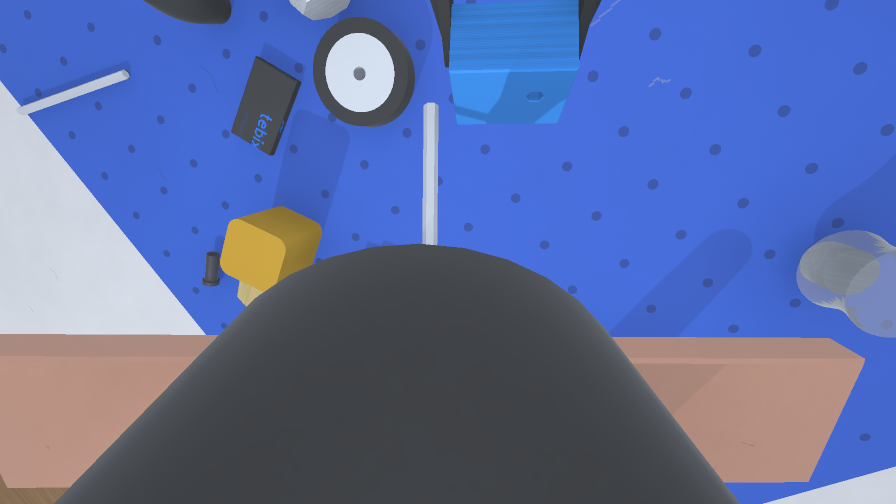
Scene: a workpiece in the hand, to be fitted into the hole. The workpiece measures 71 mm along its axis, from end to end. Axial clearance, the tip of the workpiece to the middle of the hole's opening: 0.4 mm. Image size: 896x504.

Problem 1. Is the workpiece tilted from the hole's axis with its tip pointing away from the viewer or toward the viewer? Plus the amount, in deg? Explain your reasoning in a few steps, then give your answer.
Tip at x=431, y=104
30 mm back along its center line: x=430, y=209
If it were straight, that would be at x=426, y=206
The difference has a component of 4.5 px away from the viewer
At about 1.05 px/mm, that's 4.5 / 1.05 = 4.3 mm
Its back end leans asin(4.3 / 30) = 8° that way, so its tip points toward the viewer
So: toward, 8 deg

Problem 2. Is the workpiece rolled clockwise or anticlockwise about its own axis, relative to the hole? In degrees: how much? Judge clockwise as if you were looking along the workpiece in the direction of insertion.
clockwise, 8 deg

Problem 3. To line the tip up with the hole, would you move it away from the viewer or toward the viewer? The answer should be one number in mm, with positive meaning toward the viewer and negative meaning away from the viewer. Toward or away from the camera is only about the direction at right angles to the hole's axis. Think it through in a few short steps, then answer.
Tip at x=431, y=104, hole at x=534, y=97
Gap along the axis ≈ 0.4 mm
Pushed straight in, it lands at x=431, y=103
Its miss has a component of 6.1 px away from the viewer
Scale that way ≈ 1.95 px/mm
Offset = 6.1 / 1.95 = 3.1 mm
So: 3.1

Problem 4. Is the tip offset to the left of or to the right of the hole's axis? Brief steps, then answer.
Tip at x=431, y=104, hole at x=534, y=97
Gap along the axis ≈ 0.4 mm
Pushed straight in, it lands at x=431, y=103
Its miss has a component of 103.5 px to the left
Scale that way ≈ 3.6 px/mm
Offset = 103.5 / 3.6 = 28.8 mm
So: left
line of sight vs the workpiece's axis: 69 deg
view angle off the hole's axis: 60 deg
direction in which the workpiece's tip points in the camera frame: [0.01, -1.00, 0.01]
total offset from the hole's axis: 28.9 mm
